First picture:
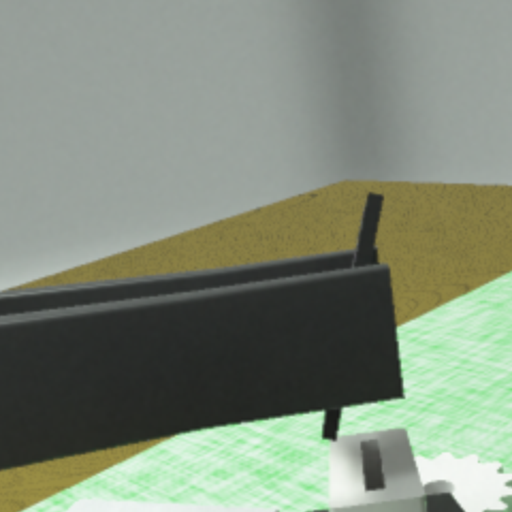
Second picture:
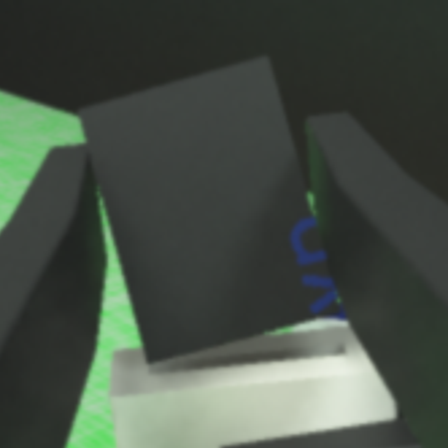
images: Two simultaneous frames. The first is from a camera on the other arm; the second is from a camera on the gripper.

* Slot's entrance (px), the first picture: (371, 462)
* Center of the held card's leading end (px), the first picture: (328, 430)
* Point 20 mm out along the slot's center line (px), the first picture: (353, 328)
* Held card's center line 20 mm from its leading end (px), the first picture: (355, 293)
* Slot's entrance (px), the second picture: (246, 359)
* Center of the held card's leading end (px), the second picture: (243, 338)
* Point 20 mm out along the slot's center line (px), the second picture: (229, 211)
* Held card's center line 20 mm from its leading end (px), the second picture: (198, 177)
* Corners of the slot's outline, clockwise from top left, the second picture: (148, 363), (343, 344), (346, 354), (148, 374)
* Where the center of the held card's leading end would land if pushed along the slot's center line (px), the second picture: (248, 381)
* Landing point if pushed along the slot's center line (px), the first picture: (334, 467)
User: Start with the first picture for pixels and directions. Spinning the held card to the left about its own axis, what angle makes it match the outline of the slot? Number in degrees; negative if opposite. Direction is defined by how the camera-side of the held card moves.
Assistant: 0
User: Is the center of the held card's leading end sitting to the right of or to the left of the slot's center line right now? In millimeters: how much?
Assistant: 5.6 mm left
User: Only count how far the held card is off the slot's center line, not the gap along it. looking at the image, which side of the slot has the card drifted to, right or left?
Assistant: left
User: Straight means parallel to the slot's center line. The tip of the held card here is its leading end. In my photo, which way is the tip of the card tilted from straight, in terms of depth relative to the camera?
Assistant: Toward the camera
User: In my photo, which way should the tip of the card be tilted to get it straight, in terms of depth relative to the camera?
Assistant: Away from the camera
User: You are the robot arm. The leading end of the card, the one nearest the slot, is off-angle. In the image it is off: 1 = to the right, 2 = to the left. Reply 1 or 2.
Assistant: 2
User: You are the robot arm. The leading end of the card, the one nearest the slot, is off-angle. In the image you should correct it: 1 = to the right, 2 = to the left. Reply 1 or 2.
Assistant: 1
